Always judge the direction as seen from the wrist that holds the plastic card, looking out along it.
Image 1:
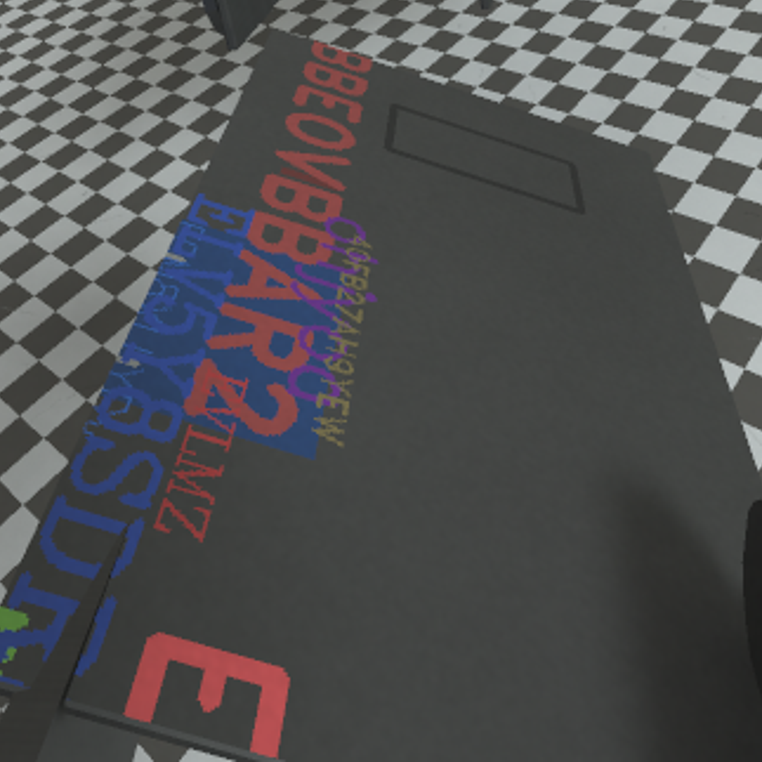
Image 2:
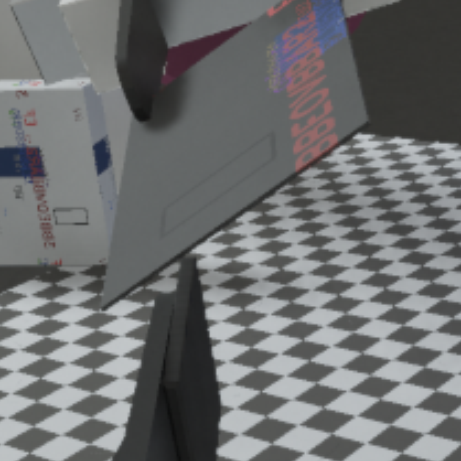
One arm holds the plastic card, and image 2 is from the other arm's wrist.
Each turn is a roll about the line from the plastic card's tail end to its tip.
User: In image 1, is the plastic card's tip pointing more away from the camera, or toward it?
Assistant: Away
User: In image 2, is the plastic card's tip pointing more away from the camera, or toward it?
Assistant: Toward
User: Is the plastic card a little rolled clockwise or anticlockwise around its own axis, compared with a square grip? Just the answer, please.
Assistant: Clockwise
